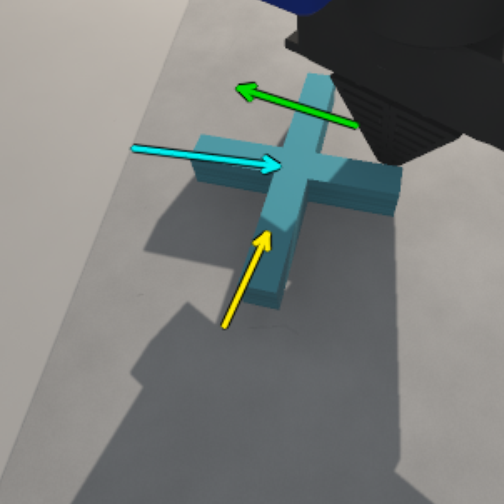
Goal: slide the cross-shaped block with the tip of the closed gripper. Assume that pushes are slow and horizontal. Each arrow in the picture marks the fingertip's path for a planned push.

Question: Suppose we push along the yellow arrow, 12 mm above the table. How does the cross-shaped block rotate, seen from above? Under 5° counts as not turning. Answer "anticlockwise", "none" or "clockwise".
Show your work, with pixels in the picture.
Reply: The push goes from [224, 326] to [267, 233].
In the picture, it goes mostly up.
The center of mass is at [295, 174].
The push's line passes through the center of mass.
Pushing up, through the center of mass, slides it with almost no turn.
Answer: none
